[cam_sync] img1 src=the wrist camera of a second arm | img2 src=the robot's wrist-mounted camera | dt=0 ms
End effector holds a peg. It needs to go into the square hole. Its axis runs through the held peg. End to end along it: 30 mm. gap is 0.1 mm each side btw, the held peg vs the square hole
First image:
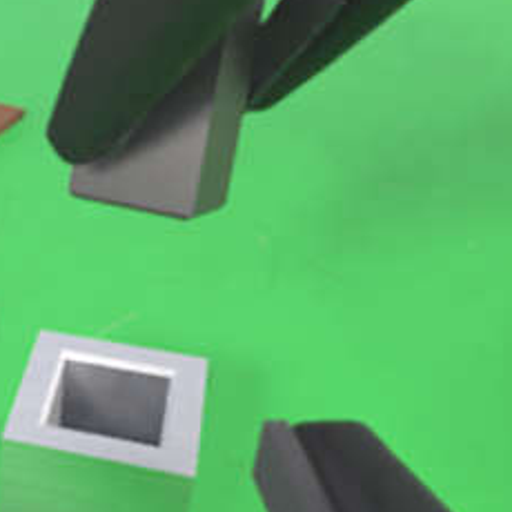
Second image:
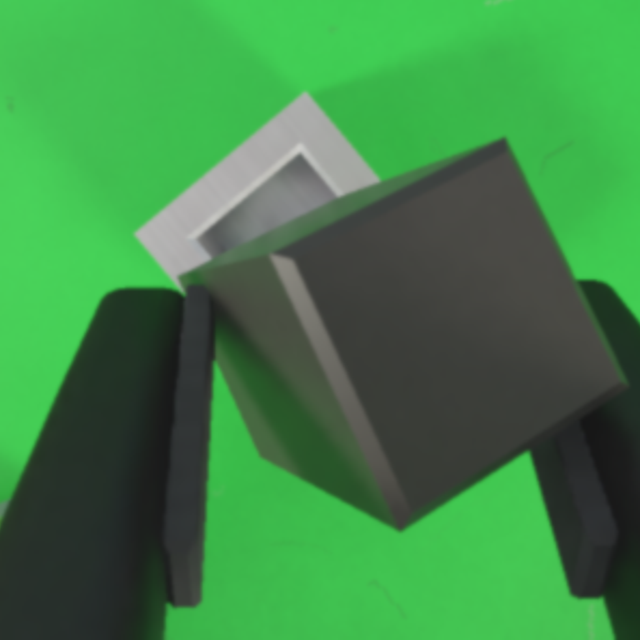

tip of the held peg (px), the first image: [147, 204]
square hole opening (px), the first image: [110, 396]
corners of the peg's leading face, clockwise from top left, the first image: [74, 198], [114, 189], [217, 210], [186, 221]
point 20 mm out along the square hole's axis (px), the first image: [124, 278]
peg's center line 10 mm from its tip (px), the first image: [161, 124]
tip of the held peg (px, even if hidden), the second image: [299, 321]
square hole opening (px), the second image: [291, 248]
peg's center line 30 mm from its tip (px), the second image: [458, 322]
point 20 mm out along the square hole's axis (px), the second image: [289, 278]
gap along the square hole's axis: 31.6 mm
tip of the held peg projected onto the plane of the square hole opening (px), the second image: [299, 262]
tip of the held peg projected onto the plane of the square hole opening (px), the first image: [122, 399]
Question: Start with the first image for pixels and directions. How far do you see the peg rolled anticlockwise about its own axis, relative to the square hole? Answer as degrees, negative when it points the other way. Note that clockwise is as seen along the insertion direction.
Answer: -15
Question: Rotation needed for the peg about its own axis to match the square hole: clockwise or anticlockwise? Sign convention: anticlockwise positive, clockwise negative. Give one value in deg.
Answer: 15
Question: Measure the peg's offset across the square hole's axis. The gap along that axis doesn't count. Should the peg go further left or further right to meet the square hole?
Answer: left
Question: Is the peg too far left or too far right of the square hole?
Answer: right
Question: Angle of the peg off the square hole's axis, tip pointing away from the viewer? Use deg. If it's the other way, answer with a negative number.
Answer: -20
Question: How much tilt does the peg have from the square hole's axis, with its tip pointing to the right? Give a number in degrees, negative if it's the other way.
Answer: -3
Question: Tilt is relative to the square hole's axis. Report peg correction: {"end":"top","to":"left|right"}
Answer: {"end":"top","to":"left"}
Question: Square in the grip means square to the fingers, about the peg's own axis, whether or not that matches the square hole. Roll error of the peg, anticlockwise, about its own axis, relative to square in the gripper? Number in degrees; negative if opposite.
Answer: 25
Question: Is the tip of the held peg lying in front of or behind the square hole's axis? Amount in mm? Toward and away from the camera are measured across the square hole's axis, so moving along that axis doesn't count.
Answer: in front, 0.4 mm
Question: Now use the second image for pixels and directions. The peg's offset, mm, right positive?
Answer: 0.9 mm
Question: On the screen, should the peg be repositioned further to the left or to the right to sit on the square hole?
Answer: It should be repositioned further to the left.
